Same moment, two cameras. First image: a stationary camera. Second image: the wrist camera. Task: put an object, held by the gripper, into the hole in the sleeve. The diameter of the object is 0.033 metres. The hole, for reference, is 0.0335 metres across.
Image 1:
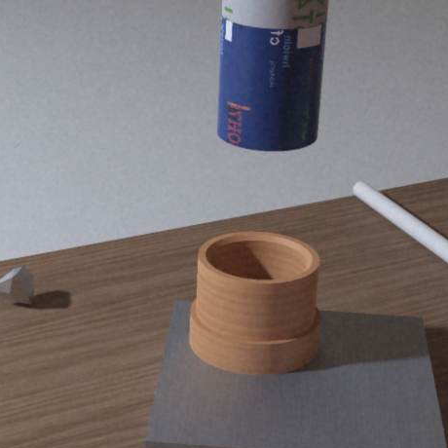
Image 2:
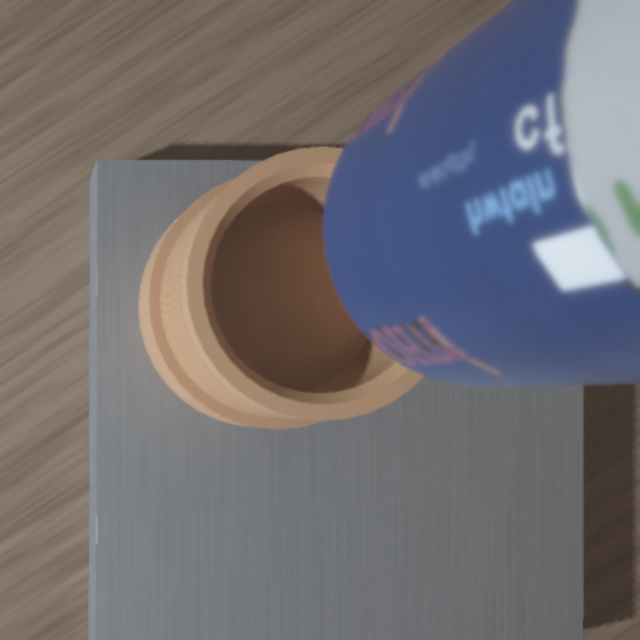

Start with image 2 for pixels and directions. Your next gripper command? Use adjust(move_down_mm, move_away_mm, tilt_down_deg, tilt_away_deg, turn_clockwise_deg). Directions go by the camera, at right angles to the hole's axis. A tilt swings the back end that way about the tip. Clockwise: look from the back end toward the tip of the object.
adjust(-0.1, -0.2, 0, 0, 0)
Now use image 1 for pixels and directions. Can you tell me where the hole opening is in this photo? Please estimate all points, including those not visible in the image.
(258, 256)
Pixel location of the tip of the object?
(267, 134)
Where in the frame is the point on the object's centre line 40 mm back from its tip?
(274, 13)
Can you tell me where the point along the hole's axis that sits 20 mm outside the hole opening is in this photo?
(262, 202)
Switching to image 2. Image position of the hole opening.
(323, 283)
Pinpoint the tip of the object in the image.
(481, 227)
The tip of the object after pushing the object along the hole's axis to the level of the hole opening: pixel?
(324, 283)
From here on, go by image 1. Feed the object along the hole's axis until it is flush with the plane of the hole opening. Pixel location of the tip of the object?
(259, 256)
